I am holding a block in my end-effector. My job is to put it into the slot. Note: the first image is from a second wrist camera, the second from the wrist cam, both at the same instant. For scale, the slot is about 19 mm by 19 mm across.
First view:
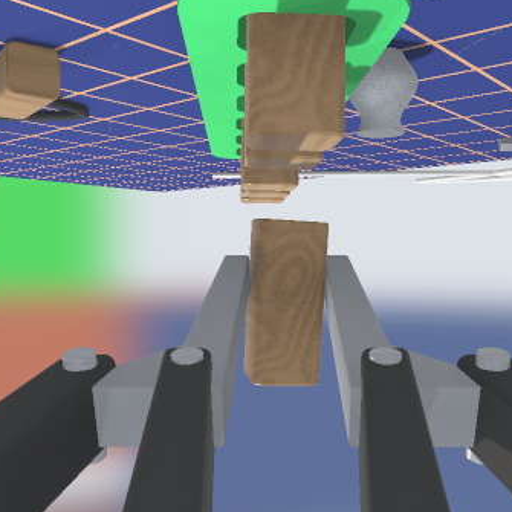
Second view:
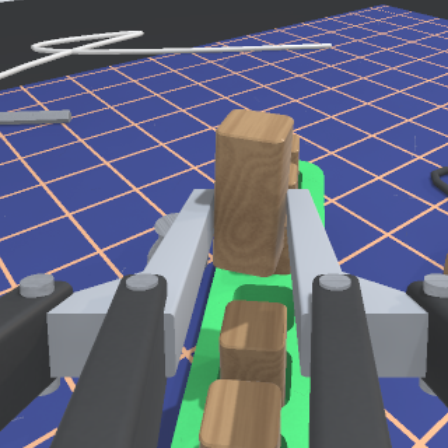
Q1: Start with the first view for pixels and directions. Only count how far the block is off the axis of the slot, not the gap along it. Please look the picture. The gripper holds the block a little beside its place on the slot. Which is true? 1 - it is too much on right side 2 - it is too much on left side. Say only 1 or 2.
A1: 1
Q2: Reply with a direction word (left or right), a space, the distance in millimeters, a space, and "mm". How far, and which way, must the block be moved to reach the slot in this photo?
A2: left 3.5 mm
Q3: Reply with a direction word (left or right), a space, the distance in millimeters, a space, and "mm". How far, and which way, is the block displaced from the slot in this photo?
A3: right 3.5 mm
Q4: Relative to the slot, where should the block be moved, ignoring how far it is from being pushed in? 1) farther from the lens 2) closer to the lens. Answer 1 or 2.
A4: 1
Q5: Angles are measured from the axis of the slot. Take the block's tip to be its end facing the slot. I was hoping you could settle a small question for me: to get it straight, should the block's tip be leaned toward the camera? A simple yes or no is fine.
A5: No
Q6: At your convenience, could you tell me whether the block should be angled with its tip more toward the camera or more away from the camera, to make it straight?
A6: Away
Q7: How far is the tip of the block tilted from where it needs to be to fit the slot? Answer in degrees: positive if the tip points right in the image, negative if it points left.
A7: +3°
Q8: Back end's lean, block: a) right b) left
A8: b
